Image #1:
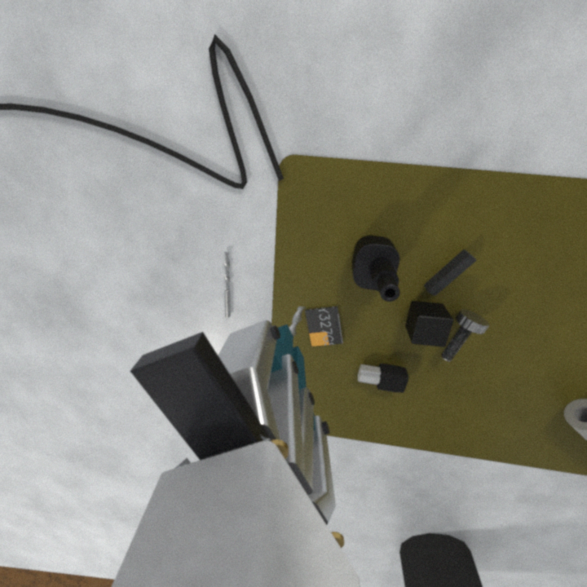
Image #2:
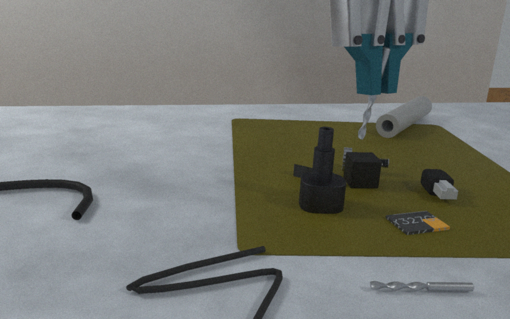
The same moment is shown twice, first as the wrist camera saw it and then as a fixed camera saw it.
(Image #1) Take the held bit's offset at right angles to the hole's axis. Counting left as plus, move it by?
-44.5 mm
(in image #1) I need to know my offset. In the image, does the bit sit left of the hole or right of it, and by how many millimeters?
Left of it, 44.5 mm
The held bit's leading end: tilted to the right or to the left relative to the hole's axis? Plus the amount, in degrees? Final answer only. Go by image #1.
right, 8°
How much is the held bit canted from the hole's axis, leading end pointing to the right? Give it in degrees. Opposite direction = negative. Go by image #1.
8
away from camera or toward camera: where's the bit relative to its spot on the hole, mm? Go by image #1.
away from camera, 1.3 mm
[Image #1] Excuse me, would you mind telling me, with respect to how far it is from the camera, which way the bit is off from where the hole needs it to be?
Too far from the camera
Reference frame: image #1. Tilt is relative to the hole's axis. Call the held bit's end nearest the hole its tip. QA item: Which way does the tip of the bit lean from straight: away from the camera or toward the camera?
The tip leans 5° toward the camera.
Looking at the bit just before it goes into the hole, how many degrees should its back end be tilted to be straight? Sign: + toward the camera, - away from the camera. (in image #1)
+5°
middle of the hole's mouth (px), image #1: (390, 293)
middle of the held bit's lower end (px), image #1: (301, 307)
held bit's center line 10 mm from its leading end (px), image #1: (296, 319)
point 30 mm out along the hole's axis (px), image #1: (402, 326)
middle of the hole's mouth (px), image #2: (326, 128)
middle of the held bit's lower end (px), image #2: (360, 138)
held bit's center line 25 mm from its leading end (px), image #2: (372, 96)
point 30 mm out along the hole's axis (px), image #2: (331, 82)
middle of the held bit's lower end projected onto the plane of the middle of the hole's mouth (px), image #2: (359, 149)
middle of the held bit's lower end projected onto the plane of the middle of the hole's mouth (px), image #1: (302, 301)
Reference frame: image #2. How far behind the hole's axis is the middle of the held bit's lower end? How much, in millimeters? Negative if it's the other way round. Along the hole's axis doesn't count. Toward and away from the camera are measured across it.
-39.4
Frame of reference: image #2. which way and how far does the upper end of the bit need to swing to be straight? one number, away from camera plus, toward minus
+5°
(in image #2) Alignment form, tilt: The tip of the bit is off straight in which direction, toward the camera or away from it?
The tip is off straight by 5° away from the camera.
